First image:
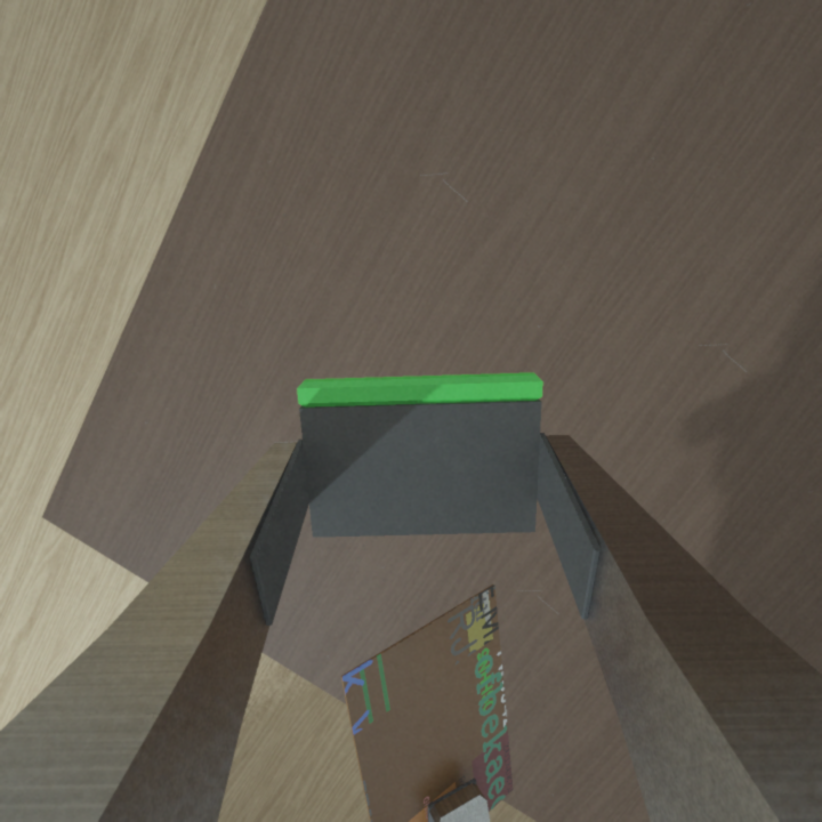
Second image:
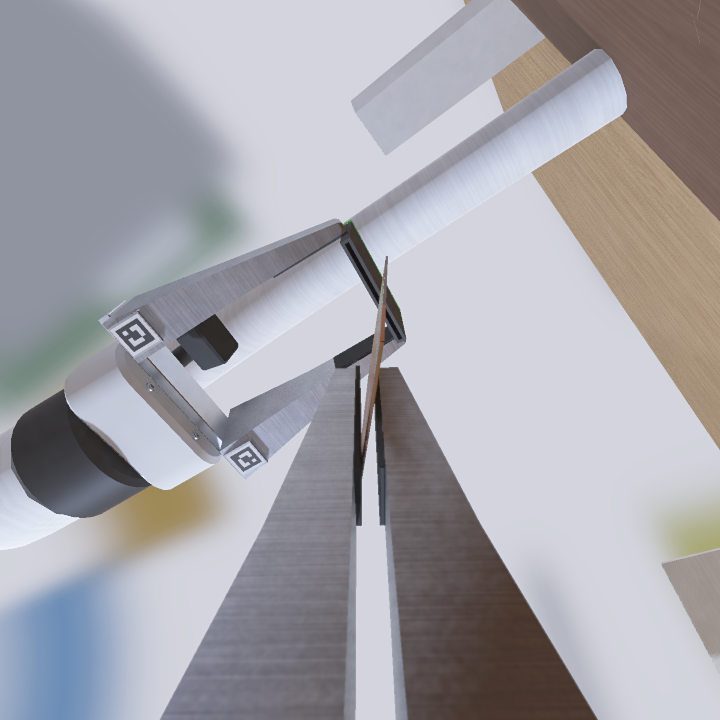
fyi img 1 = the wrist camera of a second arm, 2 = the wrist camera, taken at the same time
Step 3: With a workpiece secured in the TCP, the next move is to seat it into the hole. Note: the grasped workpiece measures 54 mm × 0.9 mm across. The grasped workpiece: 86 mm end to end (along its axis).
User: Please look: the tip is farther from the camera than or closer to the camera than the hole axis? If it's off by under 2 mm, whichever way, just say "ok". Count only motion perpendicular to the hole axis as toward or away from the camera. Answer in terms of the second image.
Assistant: ok
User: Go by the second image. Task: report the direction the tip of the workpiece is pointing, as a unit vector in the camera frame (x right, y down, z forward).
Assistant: [0.07, -0.43, 0.90]
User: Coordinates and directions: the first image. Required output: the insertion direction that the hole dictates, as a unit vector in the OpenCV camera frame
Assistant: [-0.03, -0.95, -0.30]
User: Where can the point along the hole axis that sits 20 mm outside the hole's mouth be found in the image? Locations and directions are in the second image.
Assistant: [376, 309]
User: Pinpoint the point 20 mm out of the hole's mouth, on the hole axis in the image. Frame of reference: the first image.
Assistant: [425, 592]
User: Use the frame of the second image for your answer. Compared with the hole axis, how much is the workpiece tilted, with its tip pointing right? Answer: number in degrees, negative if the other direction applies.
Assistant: 4
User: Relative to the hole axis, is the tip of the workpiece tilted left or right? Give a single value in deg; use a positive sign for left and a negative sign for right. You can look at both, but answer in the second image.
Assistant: -4
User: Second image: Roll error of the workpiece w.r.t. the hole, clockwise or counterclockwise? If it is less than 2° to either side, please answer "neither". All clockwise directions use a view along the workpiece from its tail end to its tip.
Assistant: Clockwise
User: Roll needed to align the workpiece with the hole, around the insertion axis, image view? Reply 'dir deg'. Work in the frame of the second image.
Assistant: ccw 36
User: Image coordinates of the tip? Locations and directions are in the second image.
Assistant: [377, 320]
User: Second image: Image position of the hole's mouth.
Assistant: [375, 293]
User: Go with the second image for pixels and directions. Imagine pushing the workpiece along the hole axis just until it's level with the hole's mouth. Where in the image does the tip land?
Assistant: [375, 294]
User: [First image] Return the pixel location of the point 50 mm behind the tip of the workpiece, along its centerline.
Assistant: [443, 759]
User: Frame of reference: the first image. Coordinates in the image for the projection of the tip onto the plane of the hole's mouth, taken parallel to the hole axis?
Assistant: [422, 529]
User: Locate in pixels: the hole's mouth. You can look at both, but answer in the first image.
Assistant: [423, 529]
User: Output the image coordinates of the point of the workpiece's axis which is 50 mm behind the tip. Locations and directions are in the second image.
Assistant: [372, 375]
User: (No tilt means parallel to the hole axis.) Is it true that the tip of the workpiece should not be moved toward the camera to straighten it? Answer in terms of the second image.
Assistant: No
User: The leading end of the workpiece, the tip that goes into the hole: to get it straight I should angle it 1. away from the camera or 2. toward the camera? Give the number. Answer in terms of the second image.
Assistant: 2
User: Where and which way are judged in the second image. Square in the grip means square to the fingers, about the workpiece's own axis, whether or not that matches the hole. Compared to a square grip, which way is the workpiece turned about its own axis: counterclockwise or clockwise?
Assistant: Clockwise
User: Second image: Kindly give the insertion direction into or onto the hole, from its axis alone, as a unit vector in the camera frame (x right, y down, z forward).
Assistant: [0.00, -0.49, 0.87]
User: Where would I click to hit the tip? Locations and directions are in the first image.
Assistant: [425, 625]
